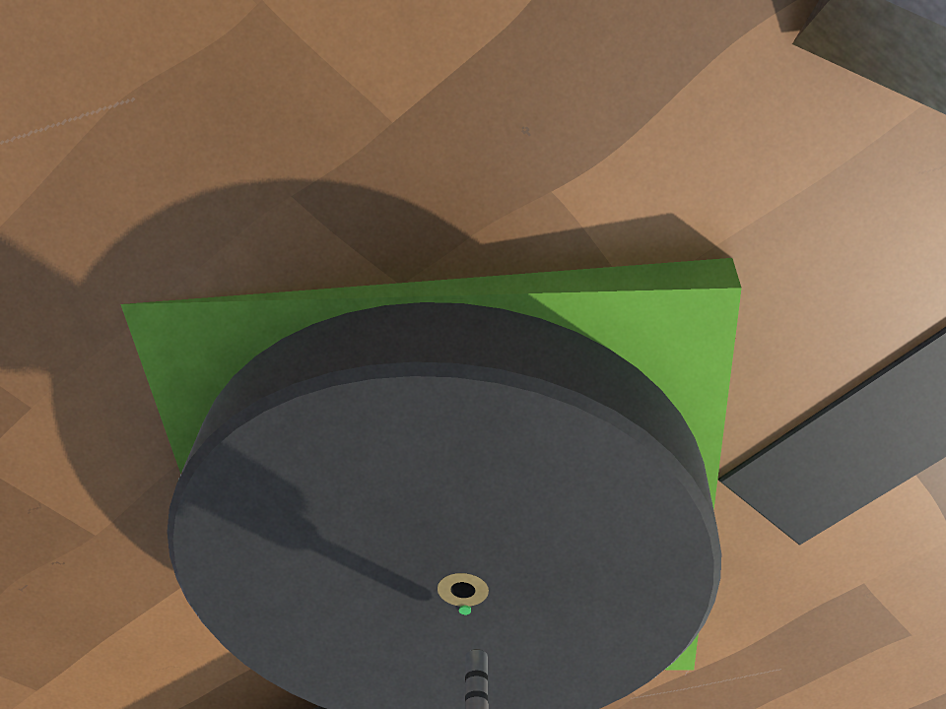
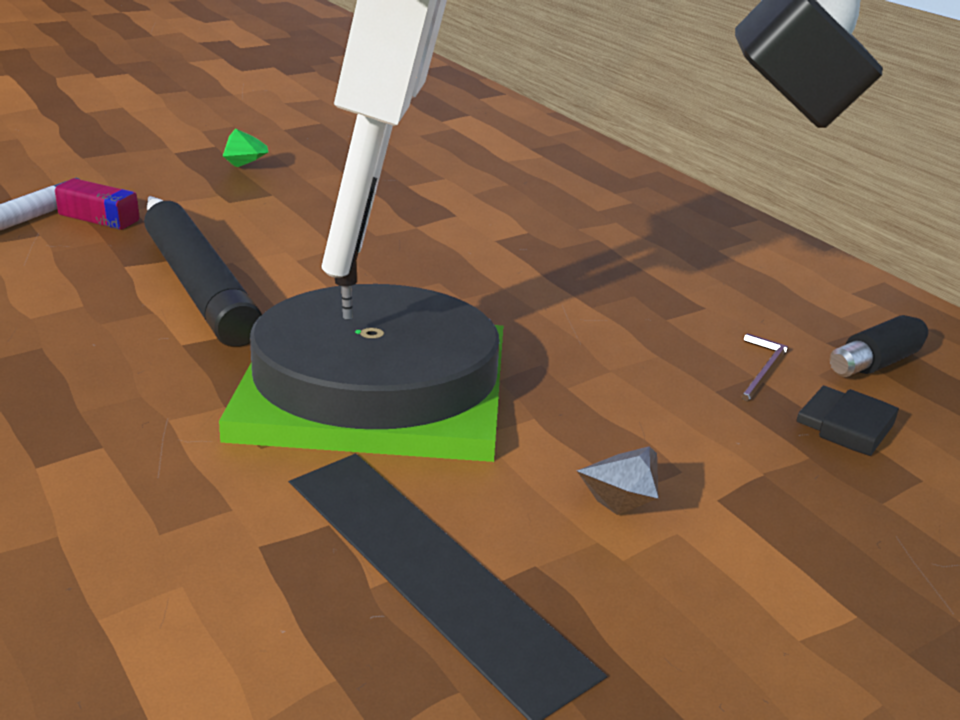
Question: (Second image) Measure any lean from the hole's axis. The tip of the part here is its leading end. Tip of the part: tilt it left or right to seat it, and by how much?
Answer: Left by 2°
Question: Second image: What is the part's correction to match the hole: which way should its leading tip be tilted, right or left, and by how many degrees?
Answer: Left, 2 degrees
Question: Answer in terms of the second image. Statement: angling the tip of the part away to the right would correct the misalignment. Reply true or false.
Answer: false
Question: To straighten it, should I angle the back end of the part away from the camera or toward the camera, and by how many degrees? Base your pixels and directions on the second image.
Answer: Away from the camera, 2 degrees
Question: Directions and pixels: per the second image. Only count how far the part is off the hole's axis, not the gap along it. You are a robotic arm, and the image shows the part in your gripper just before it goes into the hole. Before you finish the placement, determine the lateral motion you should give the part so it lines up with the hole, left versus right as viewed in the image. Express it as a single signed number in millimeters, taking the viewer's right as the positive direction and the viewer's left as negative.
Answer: +8.3 mm
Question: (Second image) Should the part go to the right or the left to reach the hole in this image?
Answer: The right
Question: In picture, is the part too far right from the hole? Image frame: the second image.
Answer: No
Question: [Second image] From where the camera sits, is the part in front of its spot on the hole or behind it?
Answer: in front
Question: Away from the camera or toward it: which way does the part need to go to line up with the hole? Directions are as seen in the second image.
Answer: away
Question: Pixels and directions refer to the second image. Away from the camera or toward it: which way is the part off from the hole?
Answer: toward
